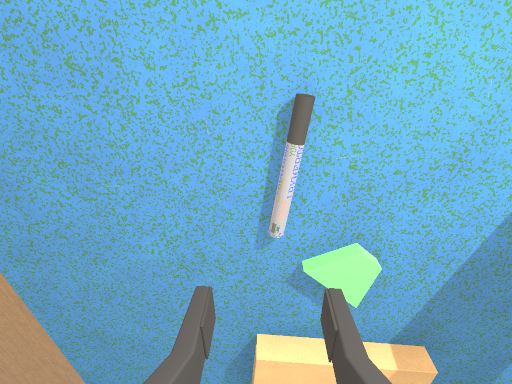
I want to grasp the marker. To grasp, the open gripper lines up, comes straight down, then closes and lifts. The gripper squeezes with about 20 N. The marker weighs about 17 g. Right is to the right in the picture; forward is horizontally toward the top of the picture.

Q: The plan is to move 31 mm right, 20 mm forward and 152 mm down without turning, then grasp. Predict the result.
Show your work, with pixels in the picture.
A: Open fingertips: (274, 151) and (328, 151)
Their height above the table: 6 mm
Way in: clear.
The fingers overlap it by 10 mm from their tips.
Width at the pads: 20 mm
Once gripped, the pads press on it head-on.
Weight: about 17 g
Center of mass: (289, 172), 22 mm horizontally from the middle of where it's gripped
The pads can hold that.
Answer: It's held firmly, and lifts cleanly.
